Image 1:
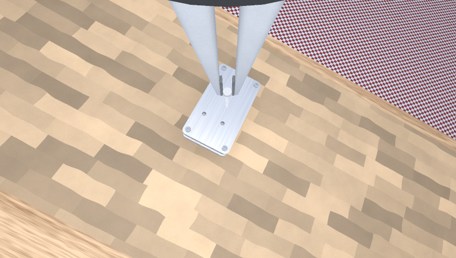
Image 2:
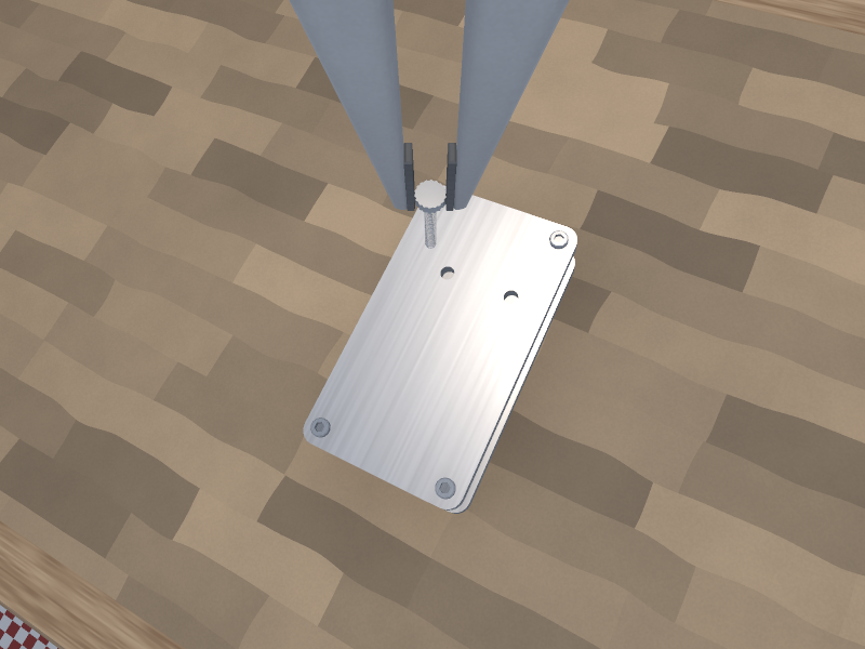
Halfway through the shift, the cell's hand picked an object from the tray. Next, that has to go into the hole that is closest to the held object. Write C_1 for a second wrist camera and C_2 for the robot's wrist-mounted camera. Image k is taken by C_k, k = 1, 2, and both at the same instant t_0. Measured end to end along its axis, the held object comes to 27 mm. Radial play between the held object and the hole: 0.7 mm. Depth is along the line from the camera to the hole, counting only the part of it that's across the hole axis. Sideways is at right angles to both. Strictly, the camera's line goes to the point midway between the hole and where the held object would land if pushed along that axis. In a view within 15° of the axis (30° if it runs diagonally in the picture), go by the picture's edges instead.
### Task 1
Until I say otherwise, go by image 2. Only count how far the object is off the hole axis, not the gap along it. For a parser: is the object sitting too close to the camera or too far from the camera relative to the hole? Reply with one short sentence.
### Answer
It is too close to the camera.
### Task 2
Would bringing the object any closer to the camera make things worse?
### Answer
Yes
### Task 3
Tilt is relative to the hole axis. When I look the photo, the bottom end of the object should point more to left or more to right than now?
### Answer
right
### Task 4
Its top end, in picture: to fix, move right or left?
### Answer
left
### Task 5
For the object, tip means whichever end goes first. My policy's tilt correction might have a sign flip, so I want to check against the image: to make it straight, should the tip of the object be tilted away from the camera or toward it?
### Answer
The tip should be tilted toward the camera.
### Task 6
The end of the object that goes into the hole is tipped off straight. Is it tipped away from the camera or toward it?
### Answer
away
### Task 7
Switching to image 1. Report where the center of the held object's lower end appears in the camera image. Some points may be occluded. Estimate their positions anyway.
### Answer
(227, 105)
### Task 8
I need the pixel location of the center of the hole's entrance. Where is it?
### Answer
(222, 123)
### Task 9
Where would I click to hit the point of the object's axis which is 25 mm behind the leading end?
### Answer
(227, 92)
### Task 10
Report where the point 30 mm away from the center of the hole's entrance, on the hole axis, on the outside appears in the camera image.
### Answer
(227, 114)
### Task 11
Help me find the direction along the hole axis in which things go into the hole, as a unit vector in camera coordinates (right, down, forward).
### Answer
[-0.17, 0.26, 0.95]
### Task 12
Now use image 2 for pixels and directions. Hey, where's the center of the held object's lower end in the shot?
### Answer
(430, 243)
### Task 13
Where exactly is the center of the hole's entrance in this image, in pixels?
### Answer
(447, 273)
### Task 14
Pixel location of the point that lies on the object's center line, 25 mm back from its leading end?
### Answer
(430, 197)
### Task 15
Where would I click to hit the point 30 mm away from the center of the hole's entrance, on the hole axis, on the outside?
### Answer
(431, 228)
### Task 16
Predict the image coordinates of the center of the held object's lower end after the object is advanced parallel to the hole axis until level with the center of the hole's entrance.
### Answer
(448, 291)
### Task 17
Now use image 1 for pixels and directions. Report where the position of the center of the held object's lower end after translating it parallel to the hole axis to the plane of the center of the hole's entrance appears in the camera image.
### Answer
(222, 117)
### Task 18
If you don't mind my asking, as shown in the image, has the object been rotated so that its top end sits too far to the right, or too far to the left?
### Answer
Its top end sits 9.7° too far to the left.
